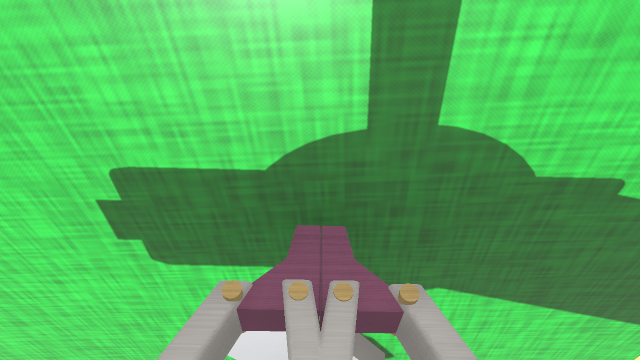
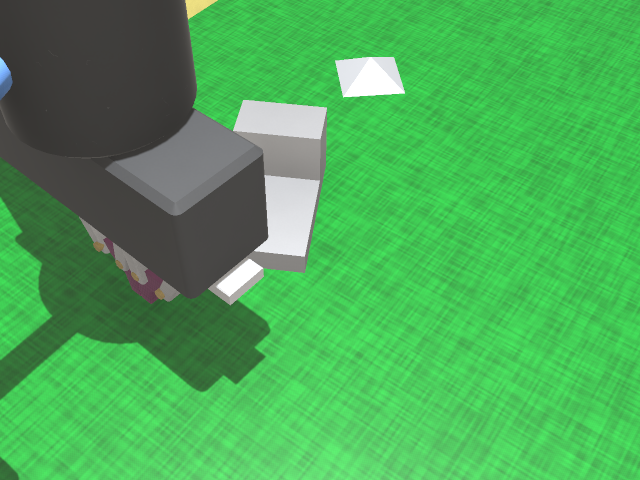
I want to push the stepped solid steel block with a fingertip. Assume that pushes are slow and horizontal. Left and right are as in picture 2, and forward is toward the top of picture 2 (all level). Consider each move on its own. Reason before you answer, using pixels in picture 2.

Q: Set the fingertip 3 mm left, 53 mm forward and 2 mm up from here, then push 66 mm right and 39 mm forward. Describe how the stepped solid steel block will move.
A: Center of mass: [277, 176]
Path: [159, 201] to [294, 149]
Looking along the push, its line passes 20 mm left of the center of mass.
Pushing on the left turns it clockwise.
Answer: It slides, and turns clockwise by about 45° (seen from above).

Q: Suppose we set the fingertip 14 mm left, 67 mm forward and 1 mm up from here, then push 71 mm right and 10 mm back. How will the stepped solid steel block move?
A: Center of mass: [277, 176]
Path: [143, 183] to [282, 198]
Looking along the push, its line passes 7 mm right of the center of mass.
Pushing on the right turns it counterclockwise.
Answer: It slides, and turns counterclockwise by about 40° (seen from above).

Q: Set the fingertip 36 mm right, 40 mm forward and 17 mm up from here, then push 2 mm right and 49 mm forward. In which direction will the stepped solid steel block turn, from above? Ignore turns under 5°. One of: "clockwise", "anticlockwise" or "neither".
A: Center of mass: [277, 176]
Path: [235, 199] to [247, 132]
Looking along the push, its line passes 17 mm left of the center of mass.
Pushing on the left turns it clockwise.
Answer: clockwise

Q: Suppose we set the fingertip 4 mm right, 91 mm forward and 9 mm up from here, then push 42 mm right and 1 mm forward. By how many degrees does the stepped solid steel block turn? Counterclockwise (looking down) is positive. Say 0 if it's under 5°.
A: Center of mass: [277, 176]
Path: [181, 141] to [261, 141]
Looking along the push, its line passes 27 mm left of the center of mass.
Pushing on the left turns it clockwise.
Answer: -38
